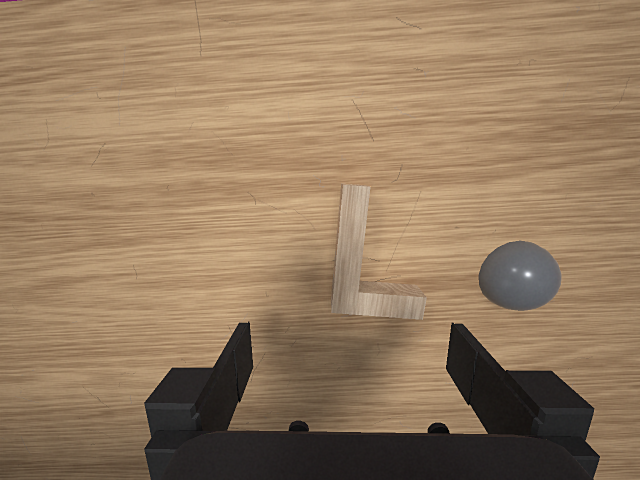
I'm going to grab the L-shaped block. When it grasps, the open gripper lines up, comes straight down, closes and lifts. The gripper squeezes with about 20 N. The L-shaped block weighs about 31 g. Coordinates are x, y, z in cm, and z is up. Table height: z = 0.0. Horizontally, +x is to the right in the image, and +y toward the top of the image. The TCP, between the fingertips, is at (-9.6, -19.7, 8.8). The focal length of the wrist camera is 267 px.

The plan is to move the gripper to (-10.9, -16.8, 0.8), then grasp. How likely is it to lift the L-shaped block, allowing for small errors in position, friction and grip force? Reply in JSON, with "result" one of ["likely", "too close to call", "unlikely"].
{"result": "likely"}
